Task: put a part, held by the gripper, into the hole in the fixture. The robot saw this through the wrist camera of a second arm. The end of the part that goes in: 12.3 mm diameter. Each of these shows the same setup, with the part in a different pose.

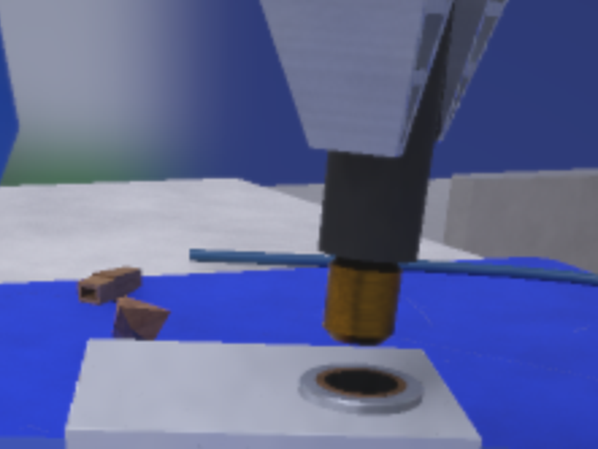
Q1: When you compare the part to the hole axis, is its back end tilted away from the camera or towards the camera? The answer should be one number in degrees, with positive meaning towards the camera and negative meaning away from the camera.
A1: -5
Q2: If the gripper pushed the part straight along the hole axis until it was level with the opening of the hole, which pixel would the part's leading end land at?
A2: (353, 380)

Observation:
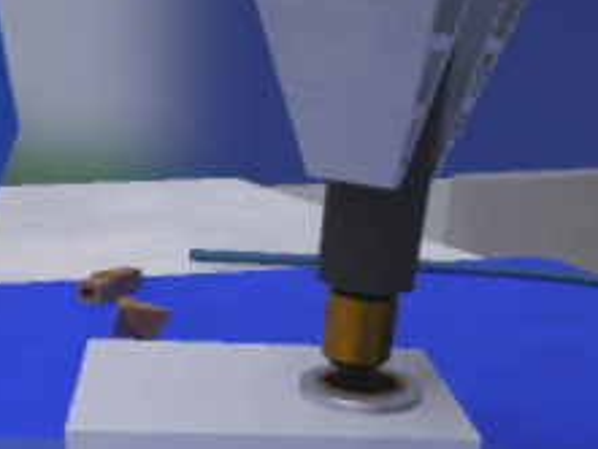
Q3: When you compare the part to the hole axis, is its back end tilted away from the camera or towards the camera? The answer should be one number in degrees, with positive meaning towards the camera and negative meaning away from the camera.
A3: -1
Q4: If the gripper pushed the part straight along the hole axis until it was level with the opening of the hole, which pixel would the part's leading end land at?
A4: (352, 378)

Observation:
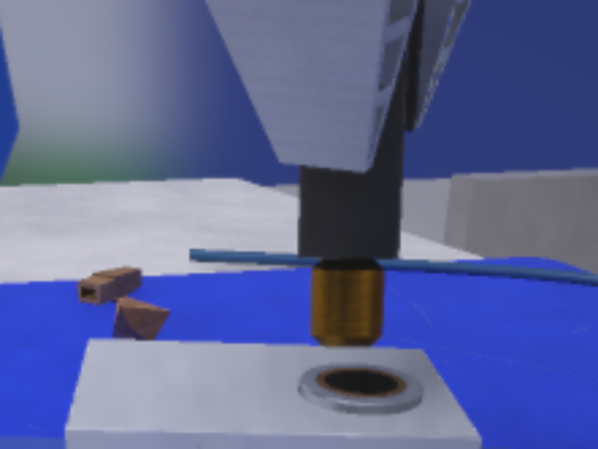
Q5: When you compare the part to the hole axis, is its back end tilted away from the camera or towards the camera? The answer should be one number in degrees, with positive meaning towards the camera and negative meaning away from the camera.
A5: -12
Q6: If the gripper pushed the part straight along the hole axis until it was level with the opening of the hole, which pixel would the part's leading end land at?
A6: (342, 387)

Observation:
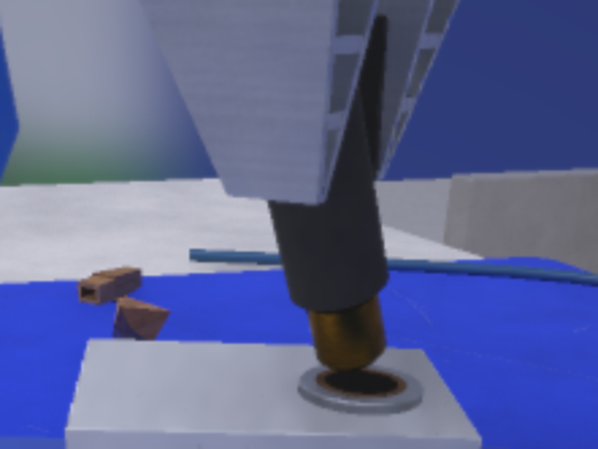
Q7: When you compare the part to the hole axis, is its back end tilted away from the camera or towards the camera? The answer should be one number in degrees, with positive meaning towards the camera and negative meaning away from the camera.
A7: 15
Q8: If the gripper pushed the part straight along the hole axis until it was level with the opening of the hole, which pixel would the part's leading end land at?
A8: (351, 380)

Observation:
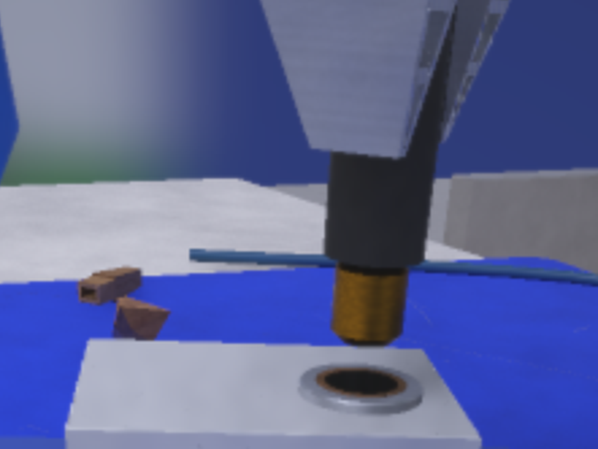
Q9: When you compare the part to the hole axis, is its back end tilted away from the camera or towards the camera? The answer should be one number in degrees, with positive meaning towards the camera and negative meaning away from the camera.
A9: 0
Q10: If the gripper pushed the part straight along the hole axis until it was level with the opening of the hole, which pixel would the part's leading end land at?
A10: (361, 382)

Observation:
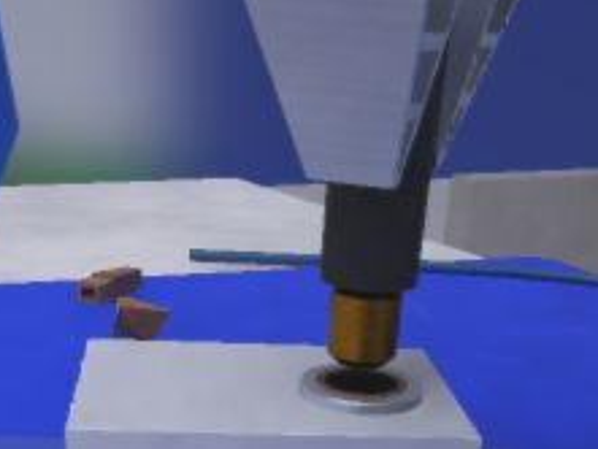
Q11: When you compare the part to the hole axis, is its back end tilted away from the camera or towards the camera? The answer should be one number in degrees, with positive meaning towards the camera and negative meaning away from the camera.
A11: 0
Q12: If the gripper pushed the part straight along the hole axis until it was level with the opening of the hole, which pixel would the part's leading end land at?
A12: (358, 375)

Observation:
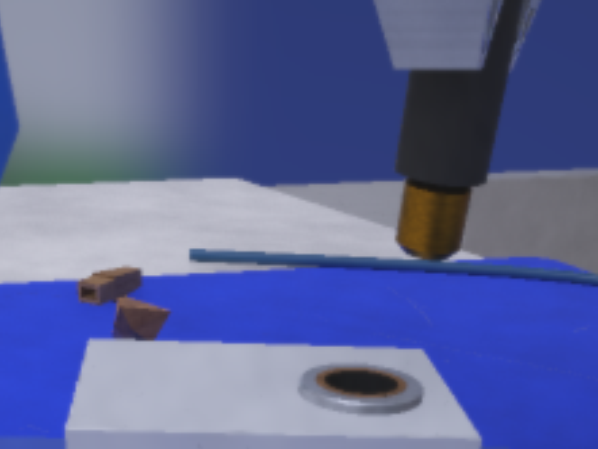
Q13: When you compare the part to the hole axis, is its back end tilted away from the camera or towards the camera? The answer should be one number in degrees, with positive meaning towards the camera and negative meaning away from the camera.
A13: 4
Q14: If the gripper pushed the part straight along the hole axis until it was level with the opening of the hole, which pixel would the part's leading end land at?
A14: (415, 344)

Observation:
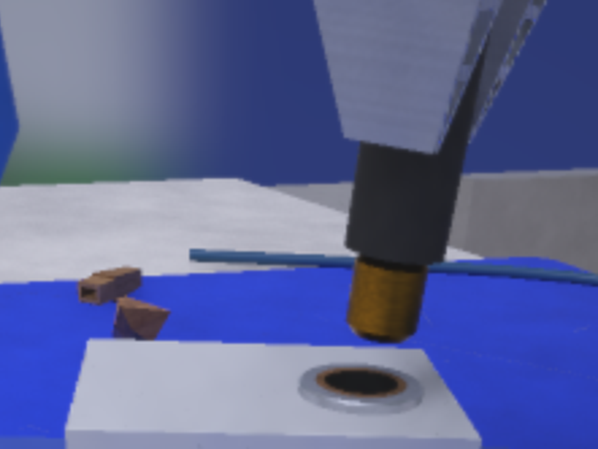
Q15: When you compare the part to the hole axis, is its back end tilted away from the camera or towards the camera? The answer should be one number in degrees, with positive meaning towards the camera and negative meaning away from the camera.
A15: -1
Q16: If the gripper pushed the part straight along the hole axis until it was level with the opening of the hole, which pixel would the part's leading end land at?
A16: (374, 382)
